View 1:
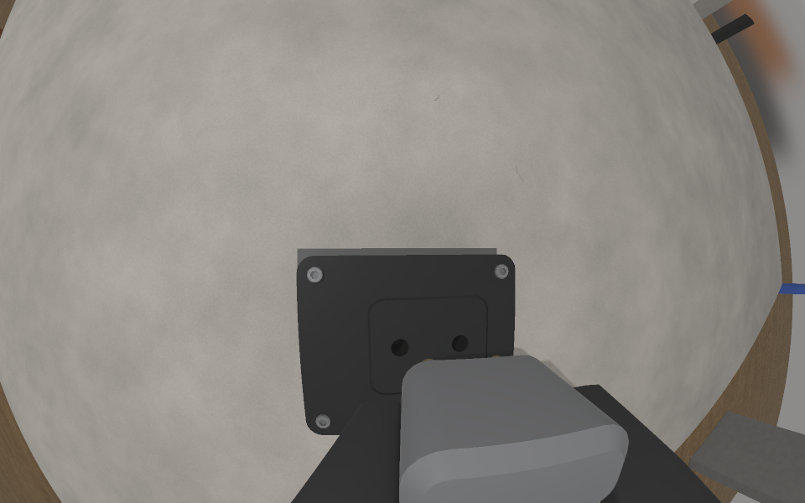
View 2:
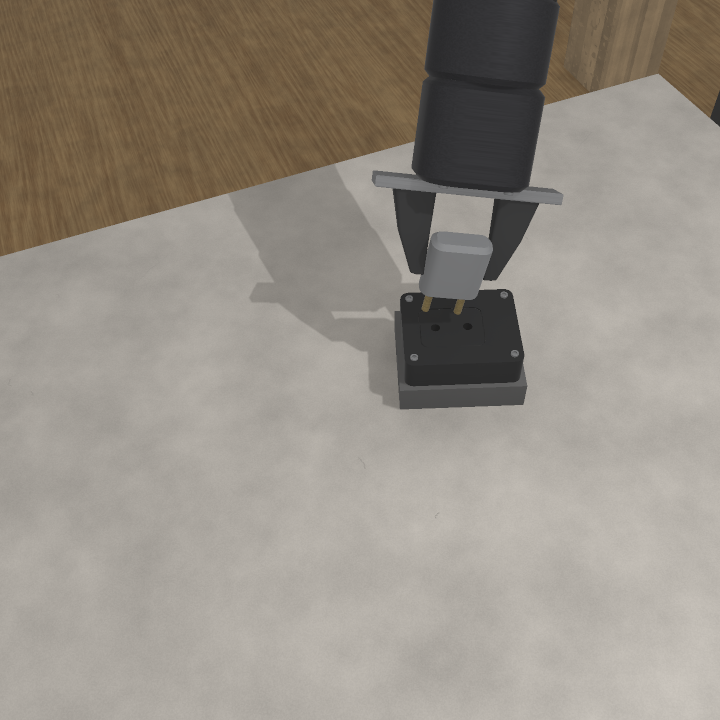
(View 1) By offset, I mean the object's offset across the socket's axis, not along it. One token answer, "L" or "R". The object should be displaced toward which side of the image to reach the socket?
L
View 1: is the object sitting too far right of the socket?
yes
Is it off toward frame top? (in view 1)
No
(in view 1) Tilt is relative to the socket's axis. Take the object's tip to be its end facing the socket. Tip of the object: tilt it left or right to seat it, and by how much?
Left by 10°
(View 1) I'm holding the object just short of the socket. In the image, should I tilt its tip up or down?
Down
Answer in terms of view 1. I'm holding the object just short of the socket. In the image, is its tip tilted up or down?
Up
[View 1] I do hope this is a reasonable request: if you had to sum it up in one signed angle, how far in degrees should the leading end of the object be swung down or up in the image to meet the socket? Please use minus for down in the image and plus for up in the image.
-2°
